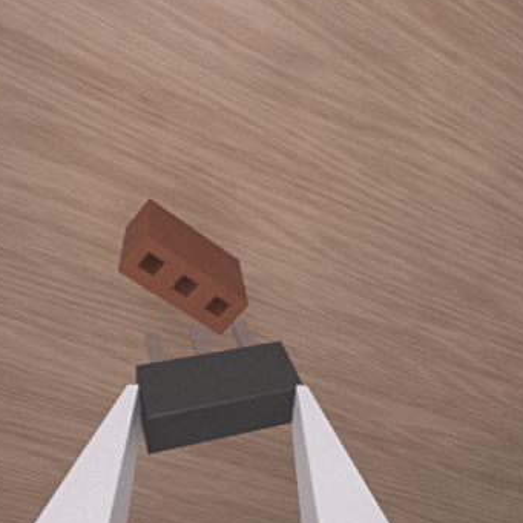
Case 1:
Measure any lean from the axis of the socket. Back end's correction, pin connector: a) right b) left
b
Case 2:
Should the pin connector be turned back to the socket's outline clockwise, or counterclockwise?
clockwise
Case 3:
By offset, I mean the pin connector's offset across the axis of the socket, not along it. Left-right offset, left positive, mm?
-2.5 mm
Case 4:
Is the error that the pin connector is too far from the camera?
Yes
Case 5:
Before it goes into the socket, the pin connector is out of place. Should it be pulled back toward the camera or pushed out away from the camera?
Pulled back
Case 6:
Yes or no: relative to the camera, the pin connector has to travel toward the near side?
Yes
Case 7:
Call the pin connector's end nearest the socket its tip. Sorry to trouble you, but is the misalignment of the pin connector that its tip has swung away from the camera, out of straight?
No
